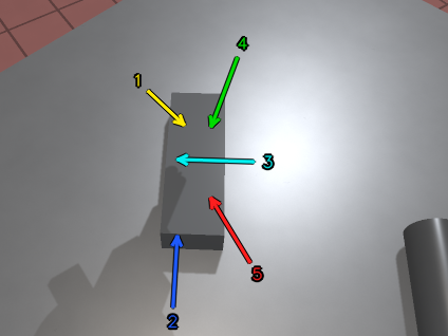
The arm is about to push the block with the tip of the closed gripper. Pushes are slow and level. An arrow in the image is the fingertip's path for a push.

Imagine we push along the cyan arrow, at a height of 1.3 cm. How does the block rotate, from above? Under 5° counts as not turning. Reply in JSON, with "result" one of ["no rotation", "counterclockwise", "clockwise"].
{"result": "counterclockwise"}
